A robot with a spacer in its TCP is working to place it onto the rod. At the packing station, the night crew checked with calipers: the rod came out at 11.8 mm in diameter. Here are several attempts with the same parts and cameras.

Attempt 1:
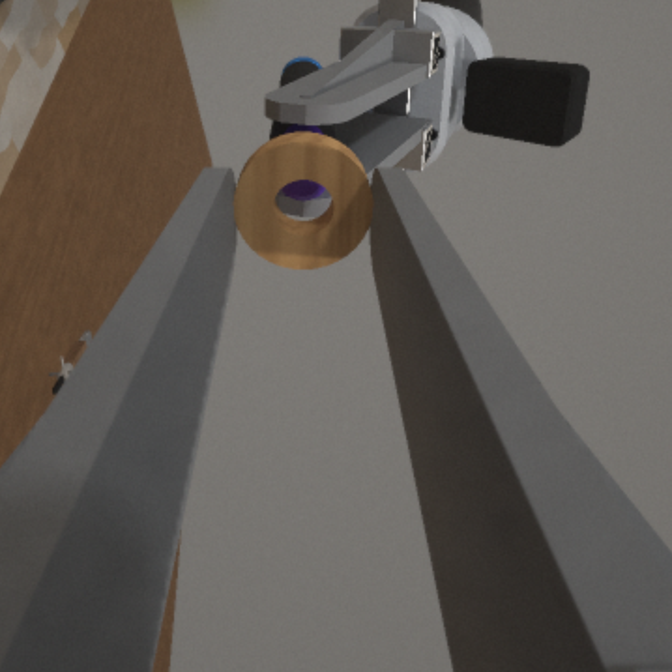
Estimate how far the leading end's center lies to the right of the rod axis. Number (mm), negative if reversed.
0

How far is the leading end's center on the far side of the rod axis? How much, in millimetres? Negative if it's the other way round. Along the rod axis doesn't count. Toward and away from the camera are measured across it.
0

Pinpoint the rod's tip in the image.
(303, 180)

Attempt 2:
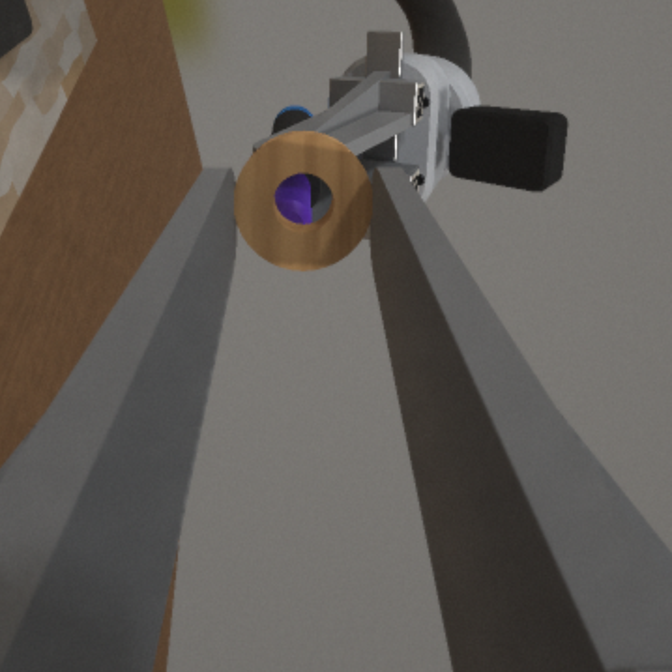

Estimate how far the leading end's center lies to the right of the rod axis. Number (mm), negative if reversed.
3

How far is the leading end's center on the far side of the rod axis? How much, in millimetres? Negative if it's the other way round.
-12

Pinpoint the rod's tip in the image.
(287, 225)

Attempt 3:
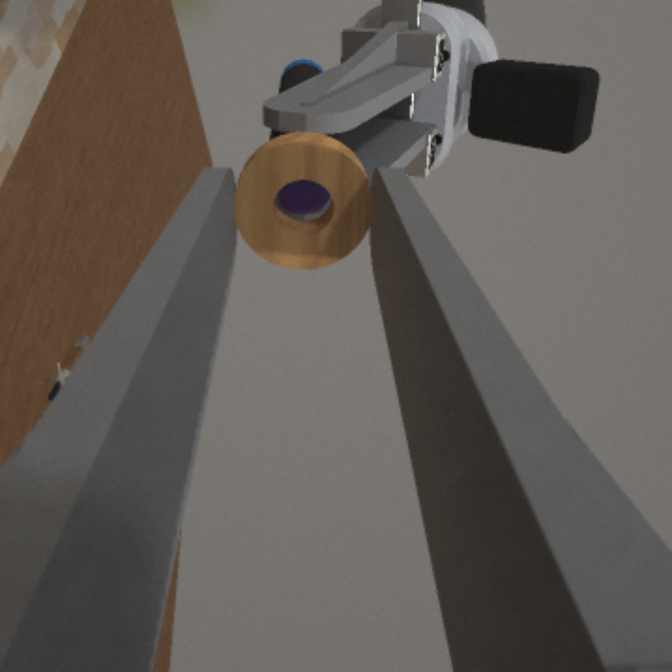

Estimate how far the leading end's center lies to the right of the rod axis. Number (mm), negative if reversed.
0

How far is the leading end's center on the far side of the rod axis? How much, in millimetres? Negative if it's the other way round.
0

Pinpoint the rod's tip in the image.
(303, 193)

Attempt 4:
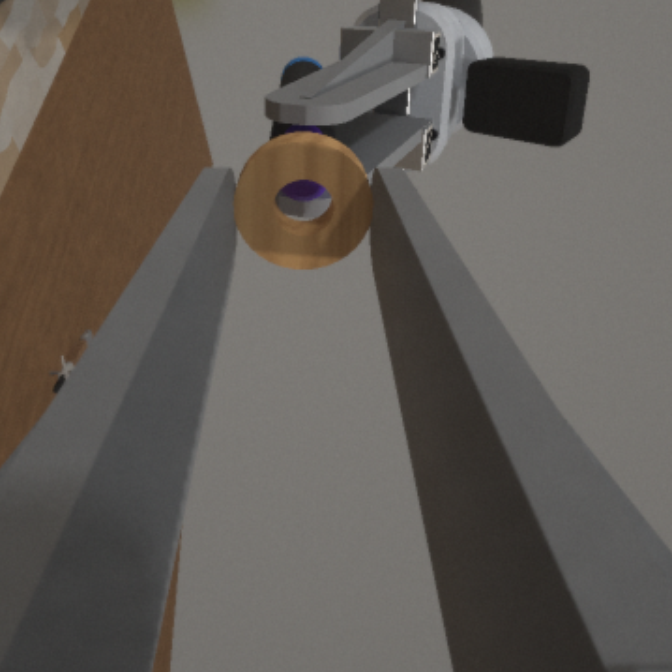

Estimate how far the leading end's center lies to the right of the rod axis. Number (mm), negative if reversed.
0

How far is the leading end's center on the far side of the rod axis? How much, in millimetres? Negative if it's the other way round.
0

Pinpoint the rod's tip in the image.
(303, 181)

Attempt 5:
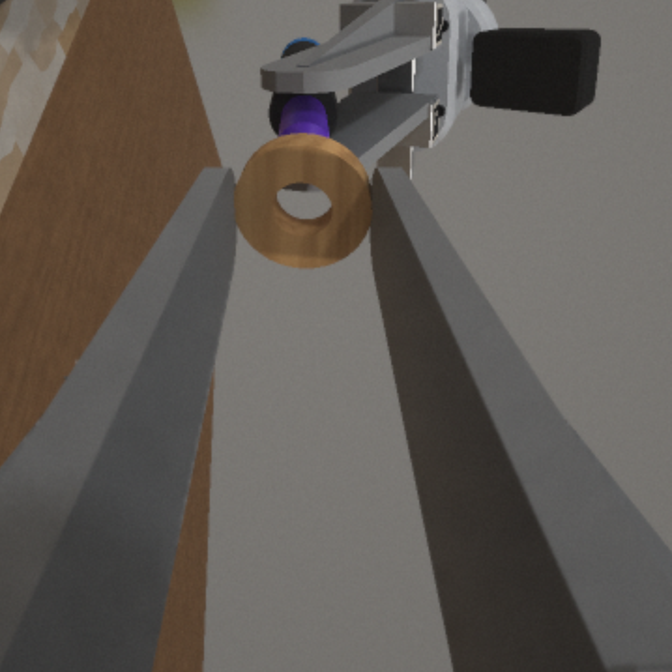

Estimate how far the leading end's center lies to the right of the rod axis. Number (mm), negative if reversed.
0

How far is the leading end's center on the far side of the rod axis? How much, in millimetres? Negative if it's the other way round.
8

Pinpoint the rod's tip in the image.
(304, 151)

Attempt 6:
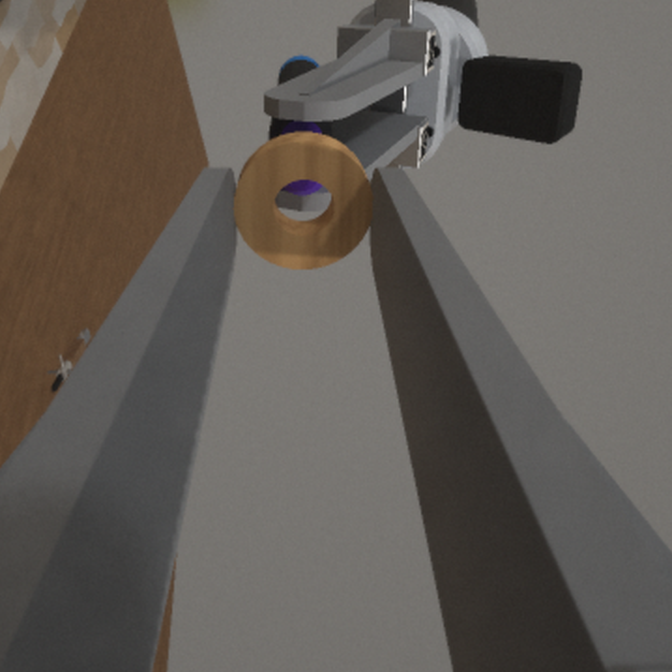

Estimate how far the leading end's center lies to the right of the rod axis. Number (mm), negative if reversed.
0

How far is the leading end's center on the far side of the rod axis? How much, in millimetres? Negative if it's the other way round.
0

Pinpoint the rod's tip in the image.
(302, 175)

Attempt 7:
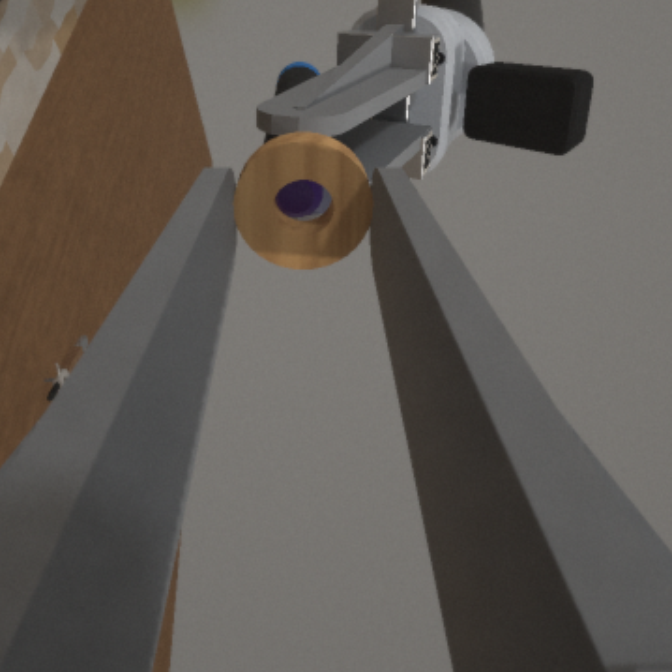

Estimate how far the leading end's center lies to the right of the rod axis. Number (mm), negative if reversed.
2

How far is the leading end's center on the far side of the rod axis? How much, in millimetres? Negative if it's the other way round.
-1

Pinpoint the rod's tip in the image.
(296, 196)

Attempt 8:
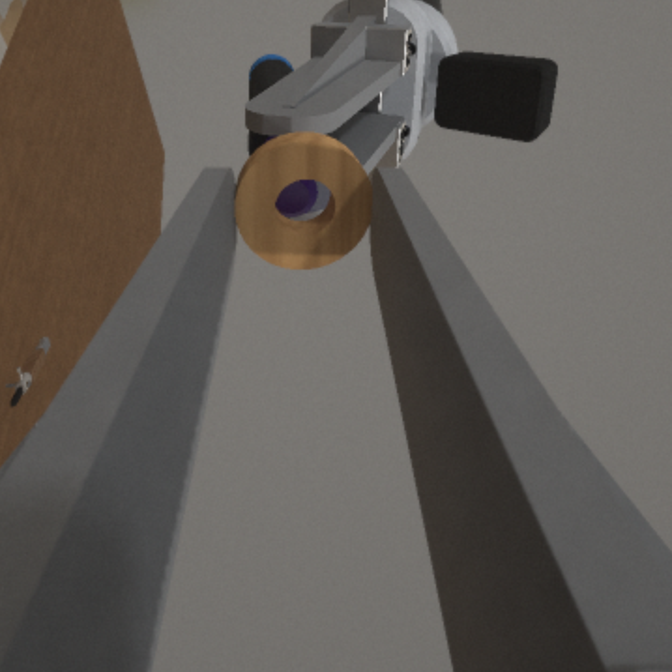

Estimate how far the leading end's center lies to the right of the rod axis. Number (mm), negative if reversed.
2

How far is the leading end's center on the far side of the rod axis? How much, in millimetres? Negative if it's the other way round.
-1

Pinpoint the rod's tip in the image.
(291, 197)
